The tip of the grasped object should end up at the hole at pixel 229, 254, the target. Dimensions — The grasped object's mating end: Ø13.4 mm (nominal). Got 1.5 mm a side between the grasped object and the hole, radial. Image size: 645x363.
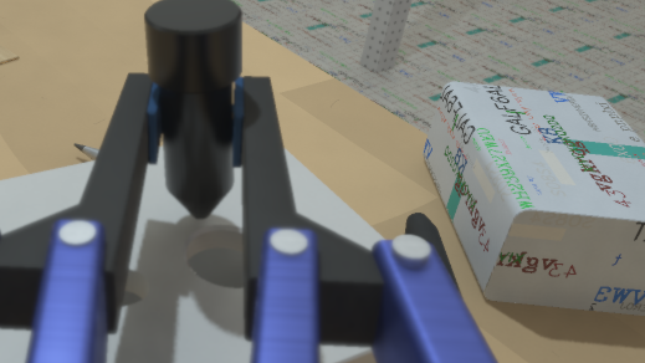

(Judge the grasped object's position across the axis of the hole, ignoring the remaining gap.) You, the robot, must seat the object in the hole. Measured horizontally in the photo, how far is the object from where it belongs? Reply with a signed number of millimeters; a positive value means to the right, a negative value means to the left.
-7 mm
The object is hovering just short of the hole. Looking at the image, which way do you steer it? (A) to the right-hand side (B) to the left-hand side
A
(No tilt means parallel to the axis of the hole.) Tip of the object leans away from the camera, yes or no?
Yes
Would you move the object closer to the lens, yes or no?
Yes
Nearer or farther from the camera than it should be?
farther
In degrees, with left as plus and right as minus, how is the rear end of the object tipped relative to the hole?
+8°
